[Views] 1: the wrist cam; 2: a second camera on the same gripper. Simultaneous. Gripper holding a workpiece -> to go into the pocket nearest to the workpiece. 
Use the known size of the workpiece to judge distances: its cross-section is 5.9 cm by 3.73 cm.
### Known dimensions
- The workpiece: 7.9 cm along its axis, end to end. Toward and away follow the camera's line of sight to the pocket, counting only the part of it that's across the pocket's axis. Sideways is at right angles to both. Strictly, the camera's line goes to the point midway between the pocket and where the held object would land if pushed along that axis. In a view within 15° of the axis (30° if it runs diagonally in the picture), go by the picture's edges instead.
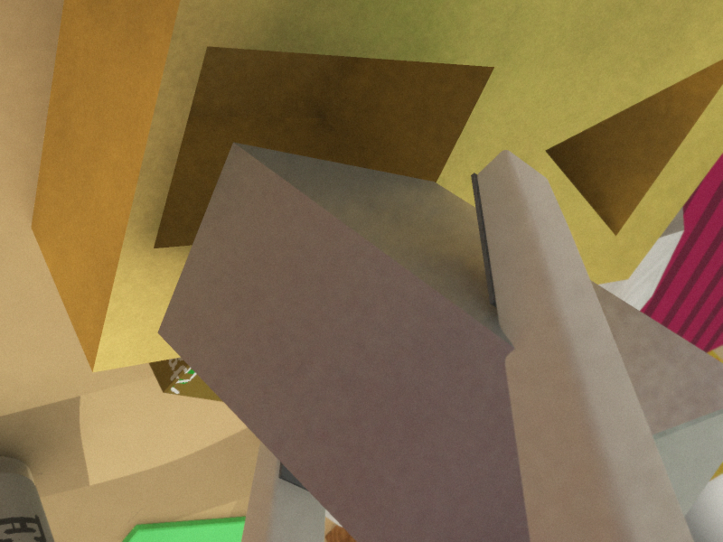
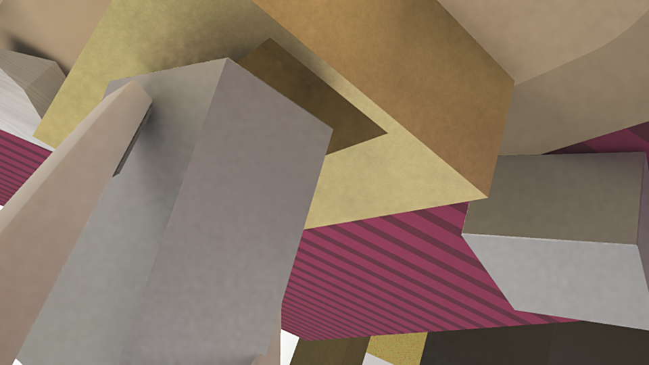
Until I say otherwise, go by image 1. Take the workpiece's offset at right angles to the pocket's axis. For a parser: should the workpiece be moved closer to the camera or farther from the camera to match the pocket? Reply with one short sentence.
It should be moved closer to the camera.
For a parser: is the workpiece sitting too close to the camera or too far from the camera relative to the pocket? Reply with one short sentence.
It is too far from the camera.
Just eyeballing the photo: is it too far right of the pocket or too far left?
It's too far left.
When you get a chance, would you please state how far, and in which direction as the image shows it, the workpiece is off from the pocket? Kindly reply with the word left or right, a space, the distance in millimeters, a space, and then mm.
left 14.5 mm
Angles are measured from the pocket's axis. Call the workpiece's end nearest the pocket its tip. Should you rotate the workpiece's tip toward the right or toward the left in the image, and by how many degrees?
Toward the right, 13°
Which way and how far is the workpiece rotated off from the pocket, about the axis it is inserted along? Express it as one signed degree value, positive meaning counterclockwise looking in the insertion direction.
-14°
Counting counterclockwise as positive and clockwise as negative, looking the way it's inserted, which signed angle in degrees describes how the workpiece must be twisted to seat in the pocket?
14°
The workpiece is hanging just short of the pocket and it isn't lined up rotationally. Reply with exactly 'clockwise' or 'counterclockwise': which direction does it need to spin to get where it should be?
counterclockwise
